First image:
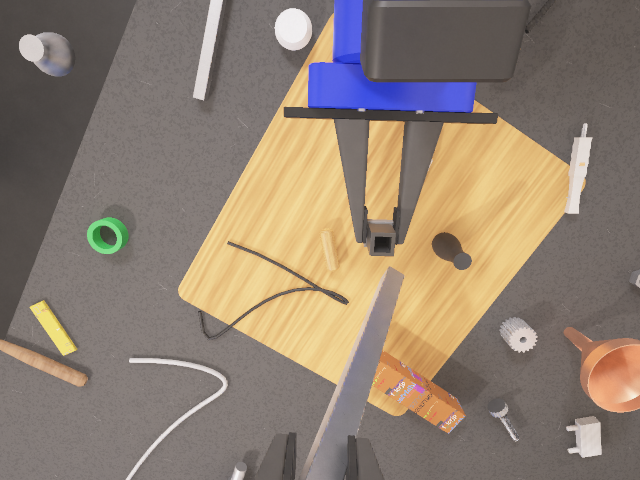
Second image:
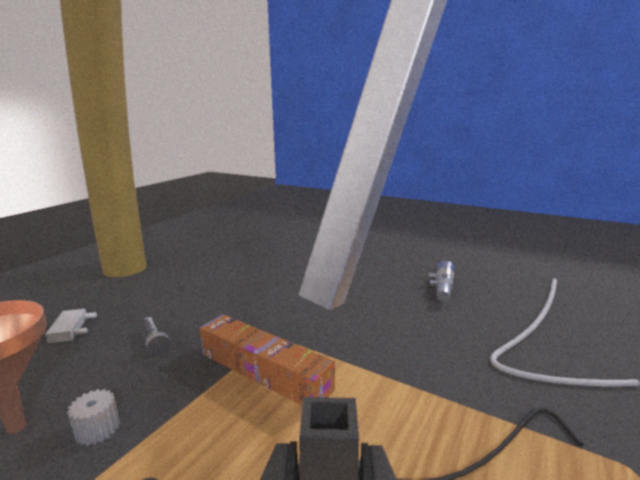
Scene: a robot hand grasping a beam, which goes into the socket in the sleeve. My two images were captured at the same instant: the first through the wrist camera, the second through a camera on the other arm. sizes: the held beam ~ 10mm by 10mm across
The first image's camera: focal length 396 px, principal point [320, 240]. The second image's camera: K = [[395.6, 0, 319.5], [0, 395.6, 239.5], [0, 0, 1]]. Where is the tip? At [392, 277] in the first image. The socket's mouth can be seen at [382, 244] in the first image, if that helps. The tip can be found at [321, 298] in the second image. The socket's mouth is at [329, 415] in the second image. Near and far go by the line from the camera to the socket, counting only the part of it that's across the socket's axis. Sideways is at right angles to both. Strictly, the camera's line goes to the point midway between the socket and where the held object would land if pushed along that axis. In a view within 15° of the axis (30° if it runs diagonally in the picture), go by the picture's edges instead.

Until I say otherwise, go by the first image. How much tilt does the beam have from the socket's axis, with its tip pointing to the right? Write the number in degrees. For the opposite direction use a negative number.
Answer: 18
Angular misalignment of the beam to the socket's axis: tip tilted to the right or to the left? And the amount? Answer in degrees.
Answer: Right, 18 degrees
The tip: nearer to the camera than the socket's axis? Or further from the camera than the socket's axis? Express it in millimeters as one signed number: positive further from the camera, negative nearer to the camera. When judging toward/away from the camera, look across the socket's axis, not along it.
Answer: 8.8
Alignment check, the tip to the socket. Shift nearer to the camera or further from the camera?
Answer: Nearer
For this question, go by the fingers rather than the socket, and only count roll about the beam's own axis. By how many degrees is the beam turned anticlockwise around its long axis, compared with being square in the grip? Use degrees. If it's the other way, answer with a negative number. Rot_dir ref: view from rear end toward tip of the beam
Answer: -25
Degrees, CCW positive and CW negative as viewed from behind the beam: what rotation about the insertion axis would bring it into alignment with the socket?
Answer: 26°
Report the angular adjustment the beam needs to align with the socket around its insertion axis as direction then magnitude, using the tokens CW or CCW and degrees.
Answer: CCW 26
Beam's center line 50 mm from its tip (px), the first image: [374, 328]
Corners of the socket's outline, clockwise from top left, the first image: [375, 236], [391, 237], [390, 252], [373, 252]
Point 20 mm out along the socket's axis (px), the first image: [387, 255]
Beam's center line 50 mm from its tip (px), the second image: [382, 114]
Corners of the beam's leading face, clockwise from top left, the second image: [297, 294], [314, 288], [344, 302], [330, 310]
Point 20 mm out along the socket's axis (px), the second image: [329, 351]
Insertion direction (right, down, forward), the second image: [0.00, 0.96, 0.29]
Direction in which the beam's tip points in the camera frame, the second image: [-0.30, 0.94, 0.19]
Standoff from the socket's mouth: 30.6 mm
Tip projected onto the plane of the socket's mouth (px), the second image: [321, 393]
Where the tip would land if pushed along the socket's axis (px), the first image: [385, 258]
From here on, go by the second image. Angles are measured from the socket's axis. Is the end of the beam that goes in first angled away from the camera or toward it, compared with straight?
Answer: toward
